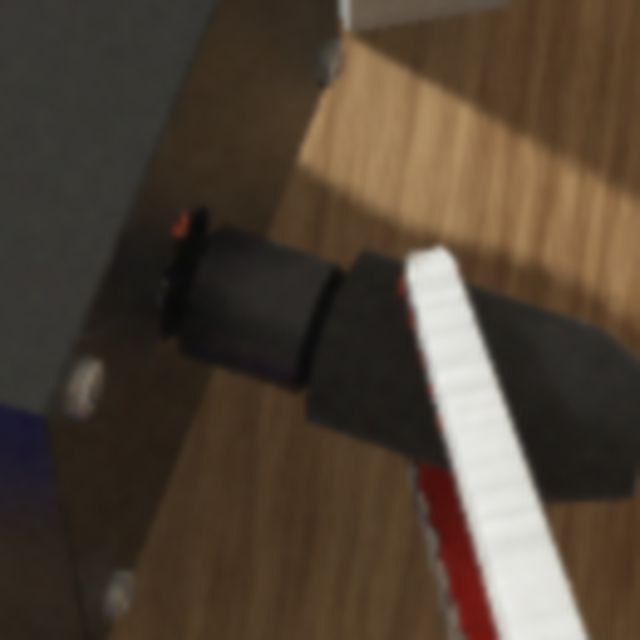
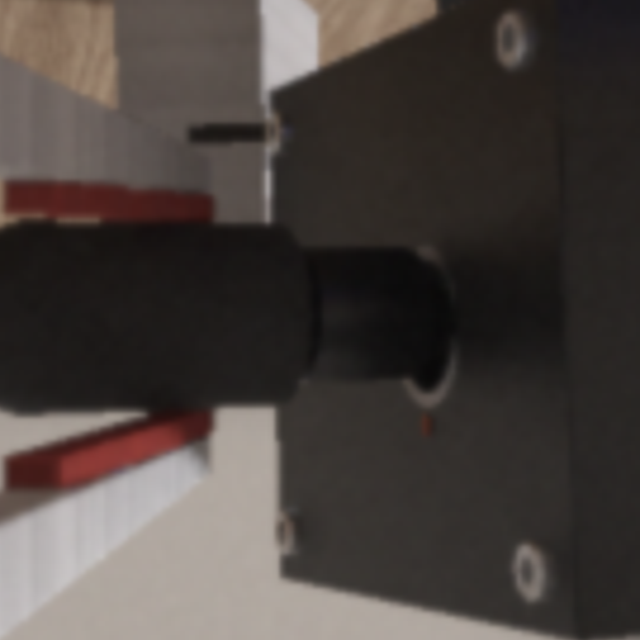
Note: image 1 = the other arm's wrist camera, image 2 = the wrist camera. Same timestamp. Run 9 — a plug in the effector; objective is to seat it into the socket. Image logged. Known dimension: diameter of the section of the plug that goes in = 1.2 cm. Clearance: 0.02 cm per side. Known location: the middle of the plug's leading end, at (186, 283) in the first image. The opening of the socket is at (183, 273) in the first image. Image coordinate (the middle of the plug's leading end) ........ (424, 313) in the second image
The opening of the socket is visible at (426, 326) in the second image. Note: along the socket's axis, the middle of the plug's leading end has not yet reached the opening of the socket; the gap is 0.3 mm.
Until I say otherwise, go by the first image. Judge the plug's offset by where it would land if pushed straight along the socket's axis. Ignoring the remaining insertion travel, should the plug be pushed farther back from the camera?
No.
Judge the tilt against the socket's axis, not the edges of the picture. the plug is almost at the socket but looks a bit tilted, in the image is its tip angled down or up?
its tip is angled up.
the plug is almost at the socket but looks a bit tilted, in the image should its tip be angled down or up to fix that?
its tip should be angled down.
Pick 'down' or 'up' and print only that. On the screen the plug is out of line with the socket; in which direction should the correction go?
up
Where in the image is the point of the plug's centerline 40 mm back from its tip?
(623, 433)
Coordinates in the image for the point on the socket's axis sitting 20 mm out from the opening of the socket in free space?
(403, 340)
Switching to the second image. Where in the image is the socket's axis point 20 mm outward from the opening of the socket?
(208, 332)
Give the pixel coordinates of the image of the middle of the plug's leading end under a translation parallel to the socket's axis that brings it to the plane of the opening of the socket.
(427, 313)
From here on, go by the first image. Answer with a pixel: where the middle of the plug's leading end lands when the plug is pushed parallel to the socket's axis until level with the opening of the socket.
(182, 282)
